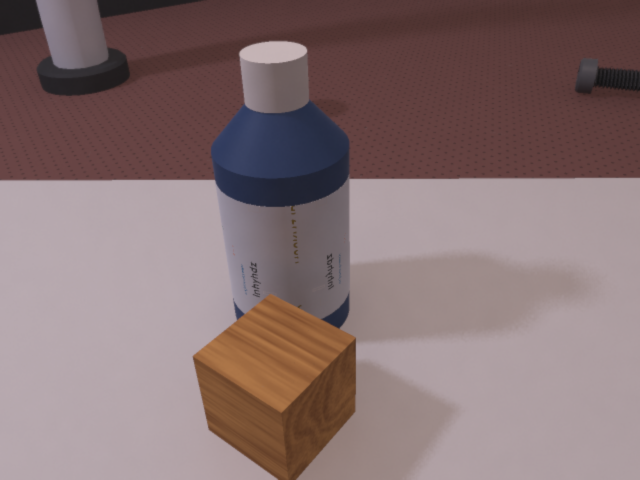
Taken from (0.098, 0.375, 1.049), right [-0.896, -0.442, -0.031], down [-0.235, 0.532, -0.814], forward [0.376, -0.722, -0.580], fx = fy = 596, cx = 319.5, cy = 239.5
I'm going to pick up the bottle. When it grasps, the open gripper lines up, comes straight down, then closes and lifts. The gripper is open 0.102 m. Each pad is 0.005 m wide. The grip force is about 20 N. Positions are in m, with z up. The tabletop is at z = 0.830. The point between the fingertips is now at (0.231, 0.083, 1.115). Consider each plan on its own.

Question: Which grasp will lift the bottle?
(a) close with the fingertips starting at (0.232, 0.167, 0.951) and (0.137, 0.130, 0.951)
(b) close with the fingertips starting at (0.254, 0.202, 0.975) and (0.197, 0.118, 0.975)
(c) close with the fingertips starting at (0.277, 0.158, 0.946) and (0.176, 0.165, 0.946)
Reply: (c)

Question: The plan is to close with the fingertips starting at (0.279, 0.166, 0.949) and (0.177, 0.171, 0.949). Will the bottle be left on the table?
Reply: No

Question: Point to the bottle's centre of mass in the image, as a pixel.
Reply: (286, 218)

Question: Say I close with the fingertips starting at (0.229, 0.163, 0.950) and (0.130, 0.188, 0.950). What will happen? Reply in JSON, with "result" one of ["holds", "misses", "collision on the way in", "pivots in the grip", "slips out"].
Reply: {"result": "collision on the way in"}

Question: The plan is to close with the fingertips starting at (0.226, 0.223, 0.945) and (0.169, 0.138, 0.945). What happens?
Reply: The fingers miss it, and close on air.
